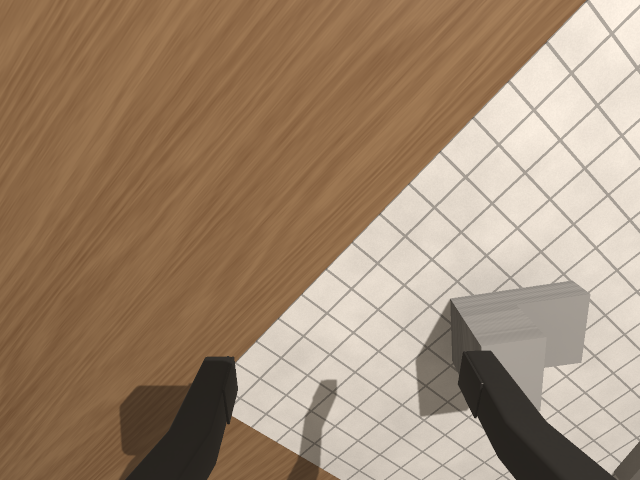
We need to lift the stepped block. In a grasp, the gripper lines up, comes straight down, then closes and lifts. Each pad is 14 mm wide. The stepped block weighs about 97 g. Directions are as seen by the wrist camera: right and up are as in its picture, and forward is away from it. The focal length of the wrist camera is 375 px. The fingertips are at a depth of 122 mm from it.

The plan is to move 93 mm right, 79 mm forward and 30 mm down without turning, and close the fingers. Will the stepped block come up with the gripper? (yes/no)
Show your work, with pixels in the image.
Open fingertips: [442, 377] and [577, 374]
Their height above the table: 43 mm
Way in: clear.
The fingers overlap it by 4 mm from their tips.
Width at the pads: 34 mm
Once gripped, the pads press on it about 10° from head-on.
Weight: about 97 g
Center of mass: [508, 343], 12 mm horizontally from the middle of where it's gripped
The pads can hold that.
Answer: yes

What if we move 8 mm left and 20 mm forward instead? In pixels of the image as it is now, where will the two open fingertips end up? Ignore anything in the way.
[227, 354] and [420, 350]

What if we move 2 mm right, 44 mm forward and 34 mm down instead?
[264, 415] and [428, 411]

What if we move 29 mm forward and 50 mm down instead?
[252, 471] and [433, 466]

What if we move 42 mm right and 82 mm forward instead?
[347, 319] and [480, 316]
